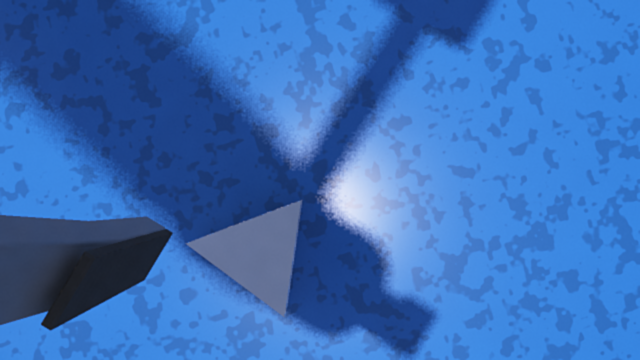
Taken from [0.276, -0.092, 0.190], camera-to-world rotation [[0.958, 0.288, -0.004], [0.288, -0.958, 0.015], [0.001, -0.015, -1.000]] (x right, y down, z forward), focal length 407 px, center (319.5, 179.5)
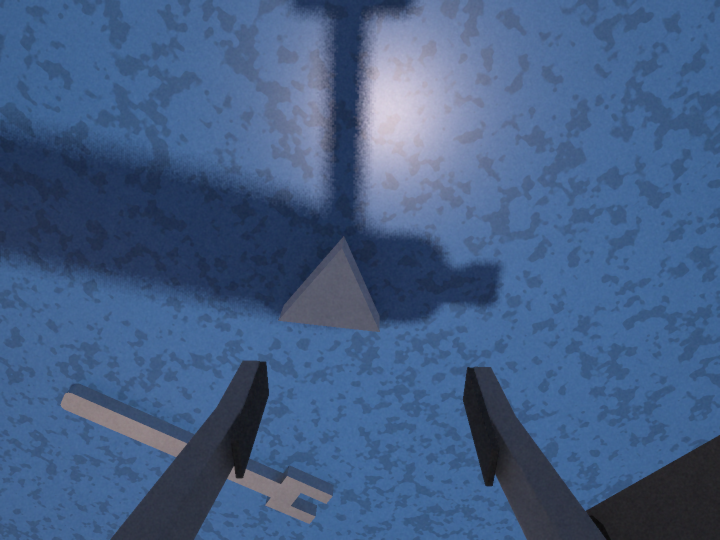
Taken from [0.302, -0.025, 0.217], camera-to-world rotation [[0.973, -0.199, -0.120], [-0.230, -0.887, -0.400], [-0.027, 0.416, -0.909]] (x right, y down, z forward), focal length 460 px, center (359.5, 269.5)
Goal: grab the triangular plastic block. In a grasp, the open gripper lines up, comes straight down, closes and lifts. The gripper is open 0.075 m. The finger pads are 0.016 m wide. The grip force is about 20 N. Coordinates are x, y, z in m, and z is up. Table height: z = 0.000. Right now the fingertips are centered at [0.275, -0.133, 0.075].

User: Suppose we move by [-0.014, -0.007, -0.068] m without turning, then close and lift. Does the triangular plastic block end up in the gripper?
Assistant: Yes.

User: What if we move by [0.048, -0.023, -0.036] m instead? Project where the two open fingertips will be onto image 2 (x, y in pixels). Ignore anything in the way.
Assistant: [398, 350] and [562, 355]

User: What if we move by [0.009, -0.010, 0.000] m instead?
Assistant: [298, 393] and [492, 398]
